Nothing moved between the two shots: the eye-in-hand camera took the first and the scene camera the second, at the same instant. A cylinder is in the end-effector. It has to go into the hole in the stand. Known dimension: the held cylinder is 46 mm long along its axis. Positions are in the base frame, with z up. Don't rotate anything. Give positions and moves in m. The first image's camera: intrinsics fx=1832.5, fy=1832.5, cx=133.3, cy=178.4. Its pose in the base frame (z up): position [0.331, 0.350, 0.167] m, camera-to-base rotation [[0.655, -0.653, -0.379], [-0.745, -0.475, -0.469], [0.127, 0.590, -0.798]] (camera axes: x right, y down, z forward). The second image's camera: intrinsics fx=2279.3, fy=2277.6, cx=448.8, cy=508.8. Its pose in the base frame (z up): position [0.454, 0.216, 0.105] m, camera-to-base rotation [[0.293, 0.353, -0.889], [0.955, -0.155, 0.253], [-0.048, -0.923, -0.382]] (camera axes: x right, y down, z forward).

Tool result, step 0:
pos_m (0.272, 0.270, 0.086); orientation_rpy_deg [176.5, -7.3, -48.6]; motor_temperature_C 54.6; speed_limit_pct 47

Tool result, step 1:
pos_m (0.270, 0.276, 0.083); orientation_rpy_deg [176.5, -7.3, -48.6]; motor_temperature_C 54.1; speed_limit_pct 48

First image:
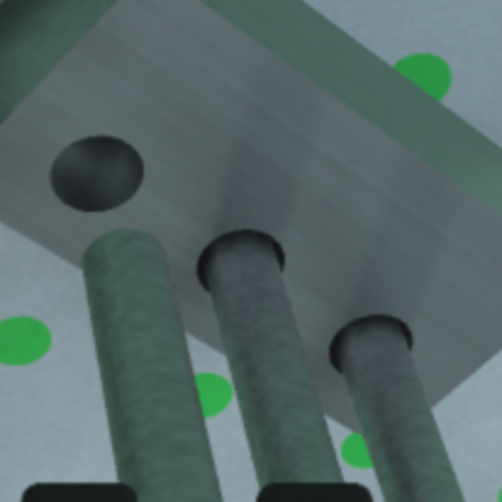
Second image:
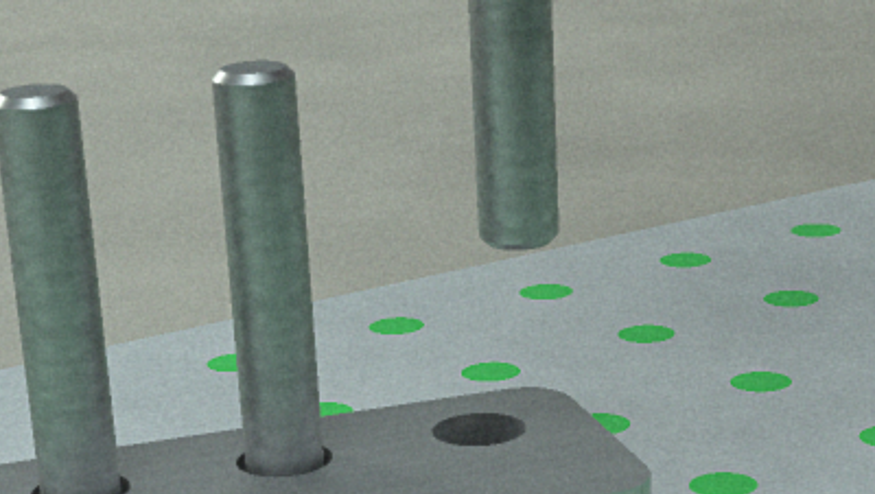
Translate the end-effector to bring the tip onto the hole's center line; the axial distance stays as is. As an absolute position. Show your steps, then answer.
Now at (0.270, 0.276, 0.083)
Move by (-0.004, -0.003, 0.000)
x: 0.270 - 0.004 = 0.266
y: 0.276 - 0.003 = 0.273
z: 0.083 + 0.000 = 0.083
Answer: (0.266, 0.273, 0.083)
